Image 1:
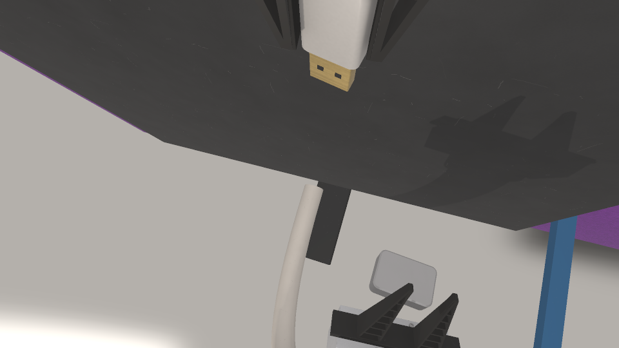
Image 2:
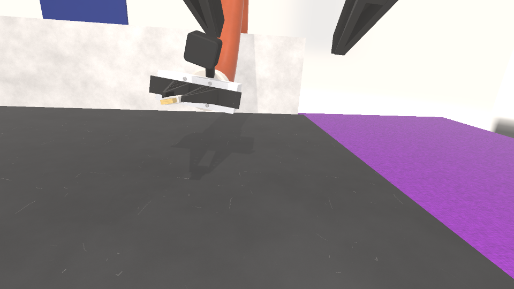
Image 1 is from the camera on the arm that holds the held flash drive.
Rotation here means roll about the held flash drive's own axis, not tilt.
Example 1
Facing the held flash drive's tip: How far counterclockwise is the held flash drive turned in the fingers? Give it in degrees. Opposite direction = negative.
17.4
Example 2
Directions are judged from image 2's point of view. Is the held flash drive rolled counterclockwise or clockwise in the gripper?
counterclockwise
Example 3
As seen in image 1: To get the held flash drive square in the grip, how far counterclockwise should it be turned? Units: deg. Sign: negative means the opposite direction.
17.4
